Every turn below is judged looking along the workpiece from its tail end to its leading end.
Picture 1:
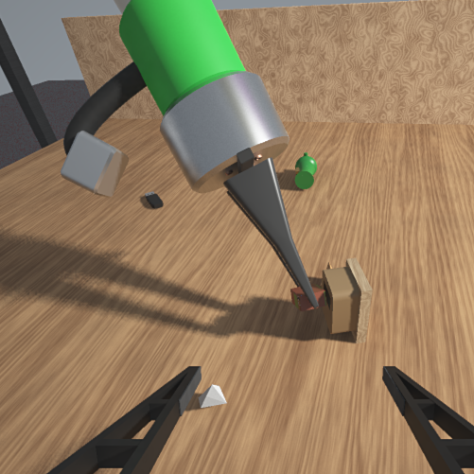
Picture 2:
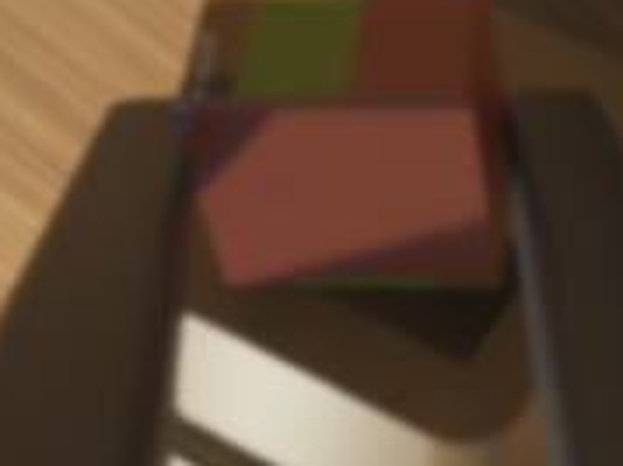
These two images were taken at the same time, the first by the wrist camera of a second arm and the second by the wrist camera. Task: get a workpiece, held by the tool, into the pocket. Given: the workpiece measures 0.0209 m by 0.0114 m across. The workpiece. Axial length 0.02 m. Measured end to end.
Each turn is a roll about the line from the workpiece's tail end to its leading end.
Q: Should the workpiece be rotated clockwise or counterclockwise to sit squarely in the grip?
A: counterclockwise
